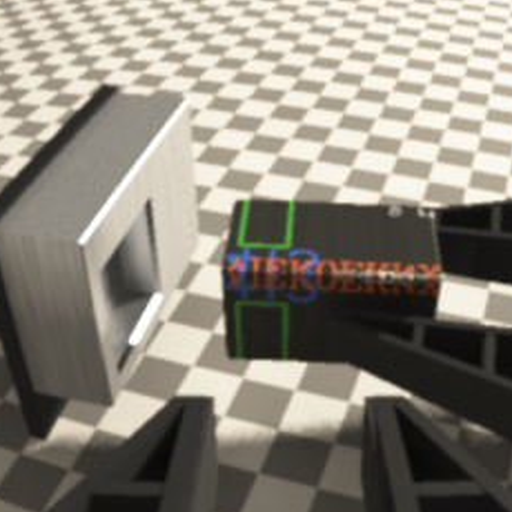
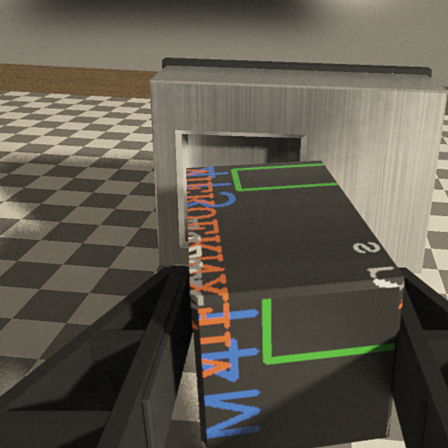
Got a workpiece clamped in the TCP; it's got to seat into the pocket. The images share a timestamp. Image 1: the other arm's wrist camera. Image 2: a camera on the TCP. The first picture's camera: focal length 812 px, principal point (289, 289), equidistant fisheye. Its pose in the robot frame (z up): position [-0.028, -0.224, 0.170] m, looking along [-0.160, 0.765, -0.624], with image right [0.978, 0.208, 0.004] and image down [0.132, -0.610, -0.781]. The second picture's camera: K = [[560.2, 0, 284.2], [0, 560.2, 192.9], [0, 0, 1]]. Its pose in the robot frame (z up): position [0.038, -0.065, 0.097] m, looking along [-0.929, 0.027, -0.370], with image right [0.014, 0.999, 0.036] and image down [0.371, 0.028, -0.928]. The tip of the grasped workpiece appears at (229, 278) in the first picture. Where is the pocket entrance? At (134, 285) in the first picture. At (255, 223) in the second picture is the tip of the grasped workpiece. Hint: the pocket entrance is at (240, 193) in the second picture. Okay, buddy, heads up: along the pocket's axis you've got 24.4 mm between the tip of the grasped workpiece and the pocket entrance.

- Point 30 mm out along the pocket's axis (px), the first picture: (245, 301)
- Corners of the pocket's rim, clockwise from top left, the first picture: (149, 203), (160, 294), (119, 368), (102, 273)
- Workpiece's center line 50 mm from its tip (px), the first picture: (426, 285)
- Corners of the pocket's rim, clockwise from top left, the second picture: (180, 135), (301, 139), (296, 247), (184, 243)
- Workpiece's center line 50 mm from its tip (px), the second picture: (299, 372)
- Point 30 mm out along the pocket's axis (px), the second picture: (230, 244)
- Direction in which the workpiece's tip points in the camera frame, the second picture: [-0.17, -0.38, 0.91]
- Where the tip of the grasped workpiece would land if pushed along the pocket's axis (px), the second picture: (260, 184)
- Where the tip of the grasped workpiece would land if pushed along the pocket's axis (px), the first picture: (140, 265)
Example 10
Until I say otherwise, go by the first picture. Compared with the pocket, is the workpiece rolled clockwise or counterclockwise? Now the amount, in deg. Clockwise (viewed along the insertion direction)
Counterclockwise, 2°
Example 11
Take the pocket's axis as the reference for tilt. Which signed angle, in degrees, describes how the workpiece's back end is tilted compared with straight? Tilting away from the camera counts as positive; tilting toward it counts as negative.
+8°
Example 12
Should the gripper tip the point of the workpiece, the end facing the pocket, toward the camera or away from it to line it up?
Away from it
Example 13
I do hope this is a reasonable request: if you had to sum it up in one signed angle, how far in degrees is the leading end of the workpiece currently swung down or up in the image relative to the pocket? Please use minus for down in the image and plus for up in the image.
-6°
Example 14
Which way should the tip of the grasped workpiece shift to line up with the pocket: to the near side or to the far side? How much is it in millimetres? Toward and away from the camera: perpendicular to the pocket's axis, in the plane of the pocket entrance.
Near side, 2.2 mm
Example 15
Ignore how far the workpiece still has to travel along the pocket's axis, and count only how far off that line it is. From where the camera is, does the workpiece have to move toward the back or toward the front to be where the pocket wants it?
front
